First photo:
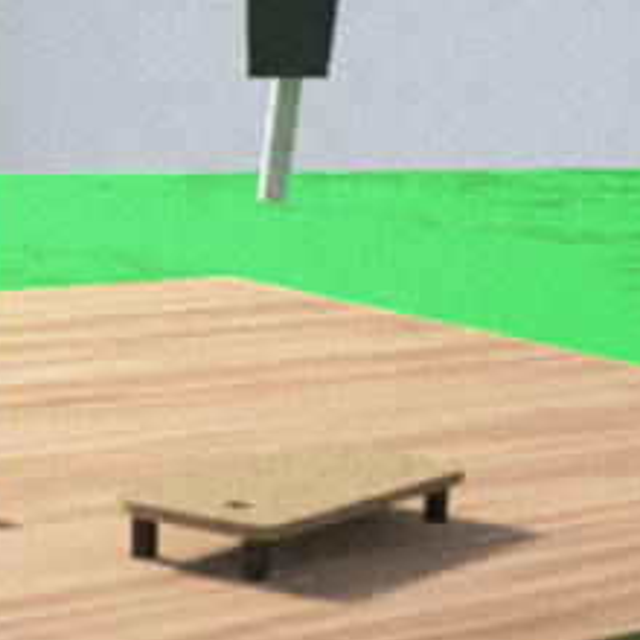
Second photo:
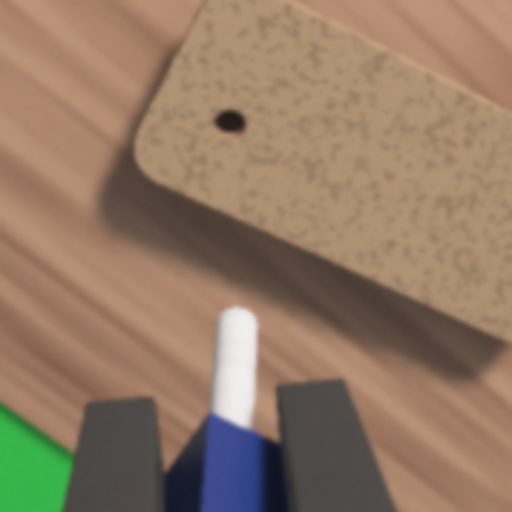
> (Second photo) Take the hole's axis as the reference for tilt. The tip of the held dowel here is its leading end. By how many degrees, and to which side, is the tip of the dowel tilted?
2.9° to the right

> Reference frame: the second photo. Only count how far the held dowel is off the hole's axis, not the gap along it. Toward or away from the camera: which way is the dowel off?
Away from the camera

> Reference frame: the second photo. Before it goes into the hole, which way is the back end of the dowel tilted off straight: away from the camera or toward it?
The back end is tilted 5.2° away from the camera.
